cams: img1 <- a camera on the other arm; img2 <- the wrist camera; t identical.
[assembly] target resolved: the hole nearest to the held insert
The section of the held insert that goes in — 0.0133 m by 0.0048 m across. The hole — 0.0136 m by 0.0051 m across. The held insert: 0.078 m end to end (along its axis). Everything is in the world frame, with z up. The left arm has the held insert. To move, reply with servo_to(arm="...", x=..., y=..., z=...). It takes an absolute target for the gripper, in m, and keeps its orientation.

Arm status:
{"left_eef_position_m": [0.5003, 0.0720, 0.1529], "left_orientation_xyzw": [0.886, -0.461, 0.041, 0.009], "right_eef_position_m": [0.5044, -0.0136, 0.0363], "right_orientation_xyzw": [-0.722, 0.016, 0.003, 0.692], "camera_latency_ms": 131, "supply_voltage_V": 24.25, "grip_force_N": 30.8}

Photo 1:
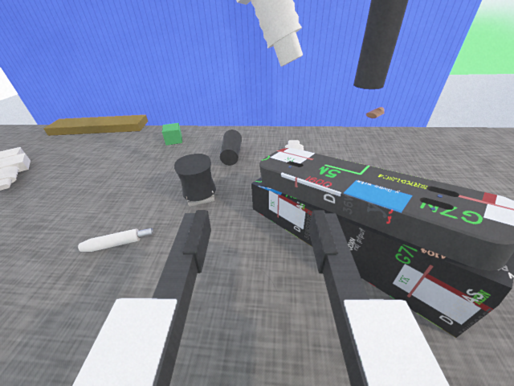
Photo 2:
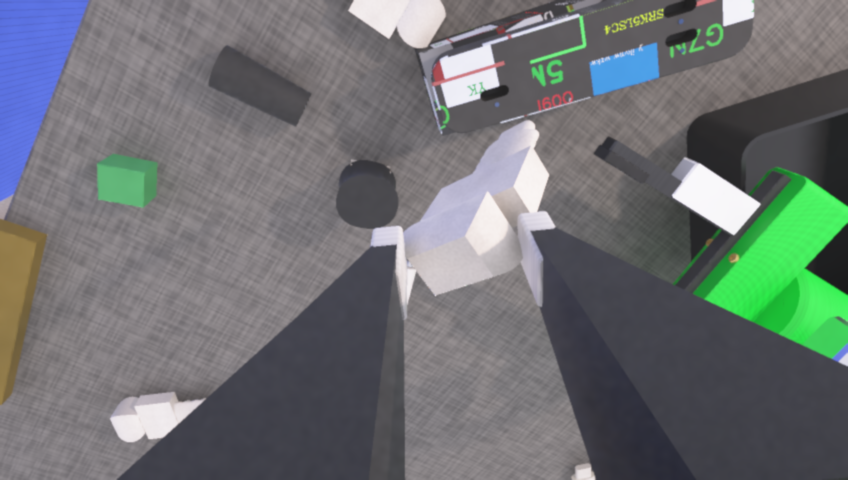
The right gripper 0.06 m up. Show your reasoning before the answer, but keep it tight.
Now at [0.5044, -0.0136, 0.0363]
Move by [0.0000, 0.0000, 0.0600]
x: 0.5044 + 0.0000 = 0.5044
y: -0.0136 + 0.0000 = -0.0136
z: 0.0363 + 0.0600 = 0.0963
So: servo_to(arm="right", x=0.5044, y=-0.0136, z=0.0963)
